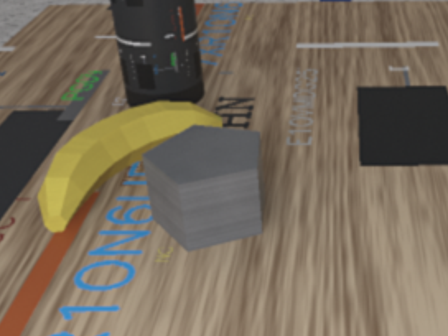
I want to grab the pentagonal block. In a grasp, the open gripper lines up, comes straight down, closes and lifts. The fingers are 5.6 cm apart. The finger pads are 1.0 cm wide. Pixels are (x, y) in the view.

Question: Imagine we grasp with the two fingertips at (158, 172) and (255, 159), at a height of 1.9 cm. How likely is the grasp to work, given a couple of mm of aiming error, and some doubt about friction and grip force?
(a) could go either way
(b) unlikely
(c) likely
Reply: b
